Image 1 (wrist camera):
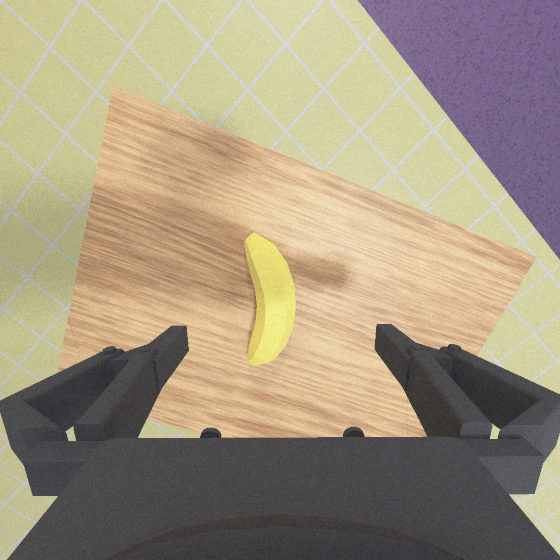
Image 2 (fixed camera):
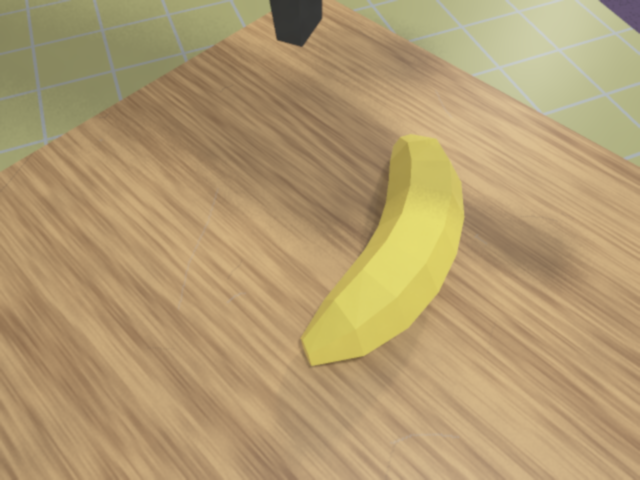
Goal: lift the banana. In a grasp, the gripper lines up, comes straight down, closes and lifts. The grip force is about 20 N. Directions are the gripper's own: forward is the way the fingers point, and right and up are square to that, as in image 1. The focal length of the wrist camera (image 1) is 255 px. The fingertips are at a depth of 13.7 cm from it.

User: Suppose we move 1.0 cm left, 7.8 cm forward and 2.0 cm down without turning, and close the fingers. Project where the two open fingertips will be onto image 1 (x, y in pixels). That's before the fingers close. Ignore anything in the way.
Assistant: [210, 318] and [328, 318]

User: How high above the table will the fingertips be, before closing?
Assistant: 1.1 cm

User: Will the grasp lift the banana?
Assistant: Yes.

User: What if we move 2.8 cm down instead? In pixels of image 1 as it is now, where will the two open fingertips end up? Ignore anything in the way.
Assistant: [192, 384] and [371, 383]

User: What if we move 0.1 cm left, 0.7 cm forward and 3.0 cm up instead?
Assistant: [186, 281] and [373, 280]
